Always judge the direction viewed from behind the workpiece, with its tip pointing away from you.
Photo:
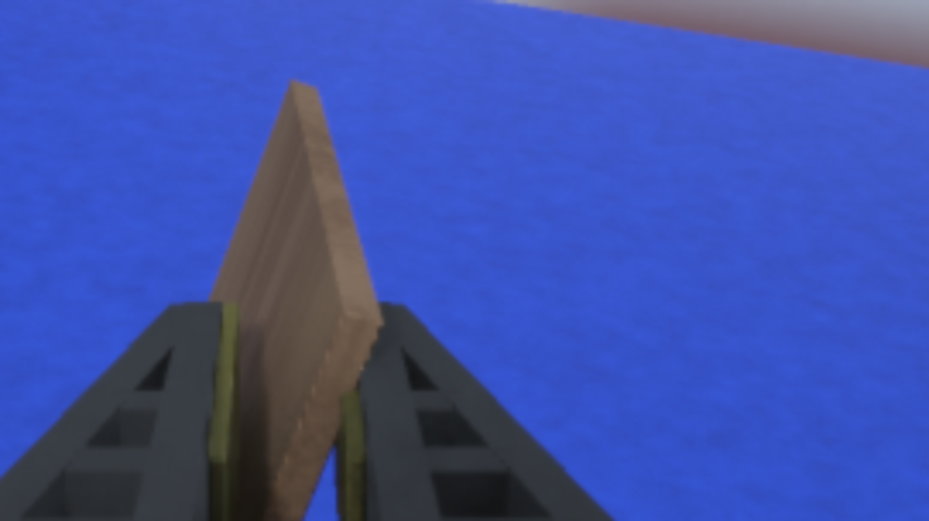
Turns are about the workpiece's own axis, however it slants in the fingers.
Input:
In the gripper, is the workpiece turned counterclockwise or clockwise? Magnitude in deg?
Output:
clockwise, 19.9 degrees
